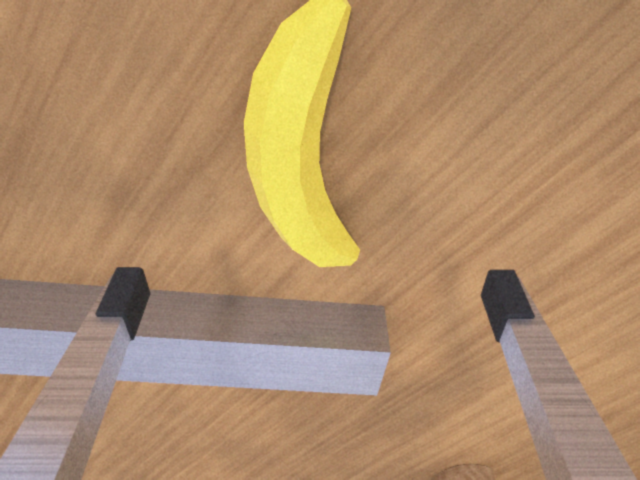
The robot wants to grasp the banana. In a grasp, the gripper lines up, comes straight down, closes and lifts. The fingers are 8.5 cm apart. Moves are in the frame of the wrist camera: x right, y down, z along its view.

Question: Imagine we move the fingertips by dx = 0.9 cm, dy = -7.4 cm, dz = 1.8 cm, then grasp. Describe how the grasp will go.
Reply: A finger catches its edge, and pushes it aside.

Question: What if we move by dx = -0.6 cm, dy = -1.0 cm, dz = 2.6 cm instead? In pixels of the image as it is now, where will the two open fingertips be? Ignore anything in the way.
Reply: (158, 239) and (435, 241)

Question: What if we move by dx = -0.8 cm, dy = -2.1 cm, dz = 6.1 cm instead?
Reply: (182, 210) and (408, 211)
